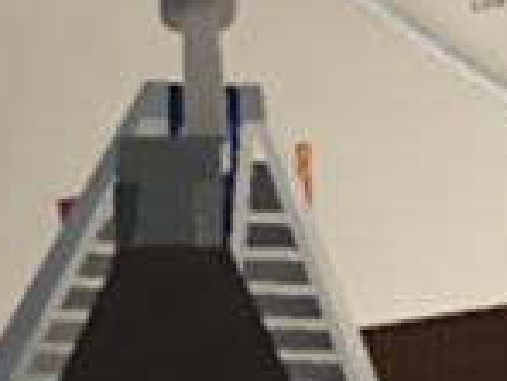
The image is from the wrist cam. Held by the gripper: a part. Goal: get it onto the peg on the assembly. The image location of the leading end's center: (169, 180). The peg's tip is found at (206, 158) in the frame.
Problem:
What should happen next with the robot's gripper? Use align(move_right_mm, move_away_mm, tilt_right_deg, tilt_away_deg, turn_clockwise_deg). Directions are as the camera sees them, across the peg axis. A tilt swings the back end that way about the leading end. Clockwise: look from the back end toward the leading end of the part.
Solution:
align(4.9, -2.9, 0, 4, 0)
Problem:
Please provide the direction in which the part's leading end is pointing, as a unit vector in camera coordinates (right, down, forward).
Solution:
[0.00, -0.38, 0.93]
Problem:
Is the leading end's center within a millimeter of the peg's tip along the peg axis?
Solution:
yes
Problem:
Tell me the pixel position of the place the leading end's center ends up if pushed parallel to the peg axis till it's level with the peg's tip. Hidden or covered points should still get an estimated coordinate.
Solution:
(169, 178)
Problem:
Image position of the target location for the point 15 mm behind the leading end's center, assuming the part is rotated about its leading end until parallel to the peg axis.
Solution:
(168, 246)
